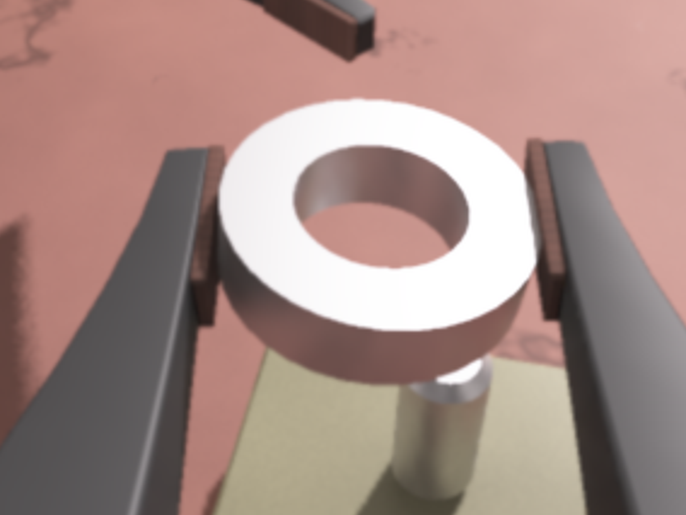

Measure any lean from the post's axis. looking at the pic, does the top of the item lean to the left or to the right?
right
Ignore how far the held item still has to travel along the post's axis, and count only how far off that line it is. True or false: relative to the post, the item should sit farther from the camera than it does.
True
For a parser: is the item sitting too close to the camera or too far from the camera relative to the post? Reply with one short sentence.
It is too close to the camera.
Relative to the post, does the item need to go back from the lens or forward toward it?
Back from the lens, 2.5 mm.
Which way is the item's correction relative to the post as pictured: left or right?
Right
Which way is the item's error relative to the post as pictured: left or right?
Left
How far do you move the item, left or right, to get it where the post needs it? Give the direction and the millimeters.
11.0 mm right
